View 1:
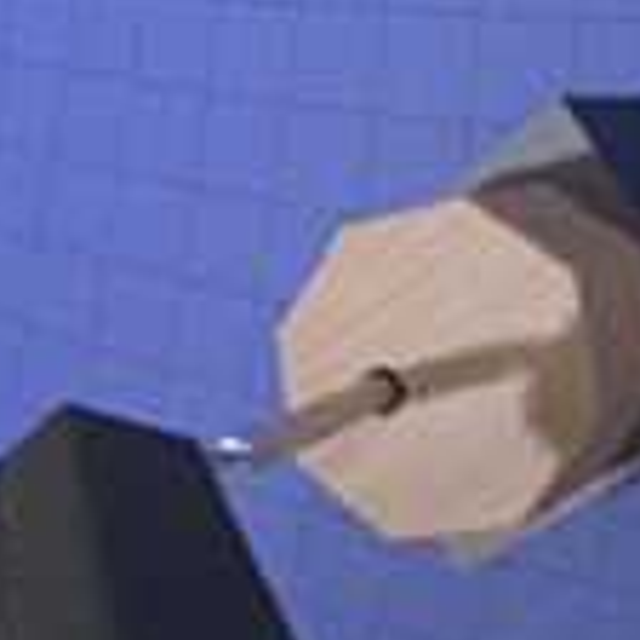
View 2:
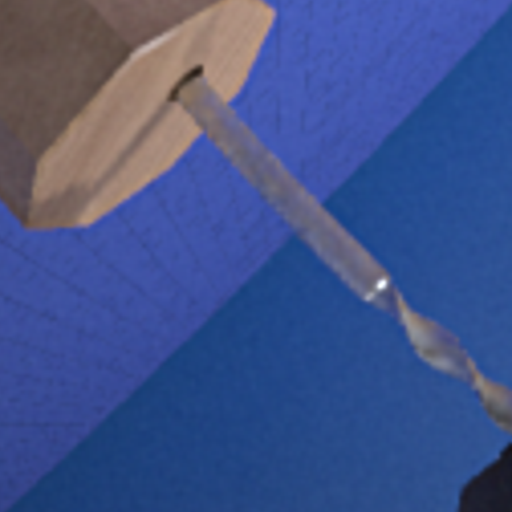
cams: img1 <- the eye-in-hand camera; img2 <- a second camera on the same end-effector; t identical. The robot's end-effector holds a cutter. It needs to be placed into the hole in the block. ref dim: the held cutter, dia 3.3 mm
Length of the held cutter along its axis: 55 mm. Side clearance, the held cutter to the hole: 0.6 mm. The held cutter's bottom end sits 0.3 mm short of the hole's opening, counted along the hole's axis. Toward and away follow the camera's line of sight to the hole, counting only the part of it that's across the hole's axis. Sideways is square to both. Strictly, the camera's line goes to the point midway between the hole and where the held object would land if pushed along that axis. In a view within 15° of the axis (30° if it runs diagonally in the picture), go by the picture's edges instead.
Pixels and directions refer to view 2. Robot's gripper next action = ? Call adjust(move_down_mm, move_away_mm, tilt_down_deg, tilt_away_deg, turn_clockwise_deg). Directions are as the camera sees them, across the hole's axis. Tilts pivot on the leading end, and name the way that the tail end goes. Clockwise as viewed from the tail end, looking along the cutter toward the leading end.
adjust(0.0, 0.0, -4, 3, 0)
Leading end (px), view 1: (379, 392)
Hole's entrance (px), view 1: (381, 391)
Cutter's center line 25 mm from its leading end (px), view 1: (227, 460)
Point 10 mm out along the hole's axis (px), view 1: (319, 411)
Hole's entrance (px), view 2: (185, 83)
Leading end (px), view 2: (187, 86)
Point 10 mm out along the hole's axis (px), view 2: (265, 161)
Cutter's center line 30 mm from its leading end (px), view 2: (426, 335)
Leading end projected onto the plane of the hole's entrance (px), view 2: (185, 84)
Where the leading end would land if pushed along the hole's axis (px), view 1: (381, 391)
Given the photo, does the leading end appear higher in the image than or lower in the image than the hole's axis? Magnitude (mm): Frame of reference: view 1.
0.0 mm
